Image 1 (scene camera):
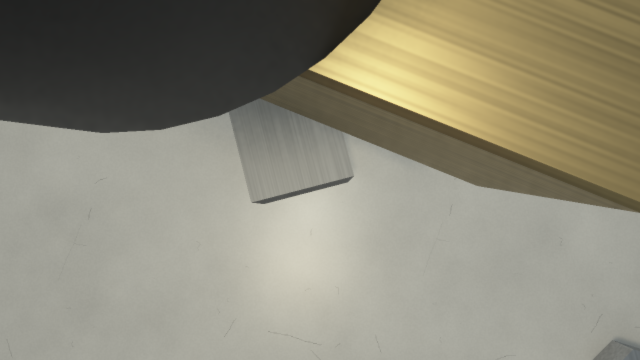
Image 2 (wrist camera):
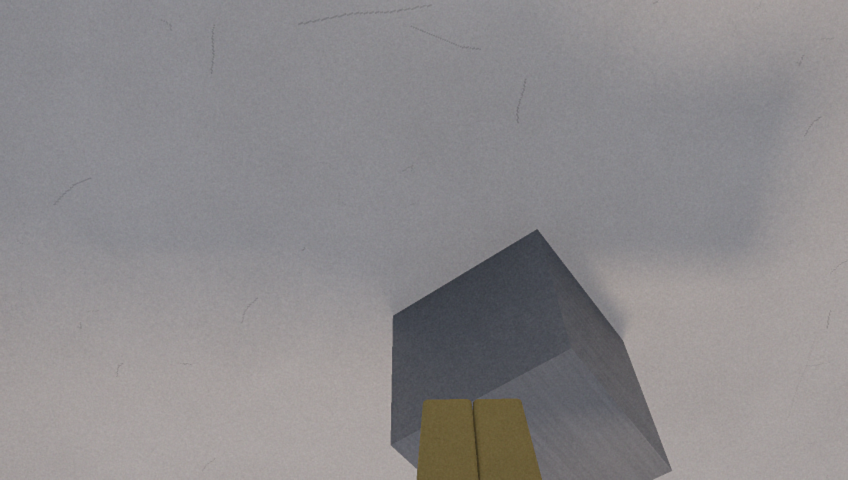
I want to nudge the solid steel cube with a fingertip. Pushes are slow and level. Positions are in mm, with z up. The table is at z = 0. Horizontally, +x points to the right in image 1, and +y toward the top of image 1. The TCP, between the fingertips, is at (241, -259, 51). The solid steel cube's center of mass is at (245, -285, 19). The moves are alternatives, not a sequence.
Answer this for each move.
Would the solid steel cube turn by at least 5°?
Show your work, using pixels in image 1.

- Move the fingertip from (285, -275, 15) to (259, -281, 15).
Center of mass: (292, 145)
Path: (389, 122) to (327, 138)
The line of the push goes through the center of mass.
That leaves almost no lever to turn it.
Answer: No.

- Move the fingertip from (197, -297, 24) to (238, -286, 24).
Center of mass: (292, 145)
Path: (167, 175) to (273, 148)
The line of the push goes through the center of mass.
That leaves almost no lever to turn it.
Answer: No.
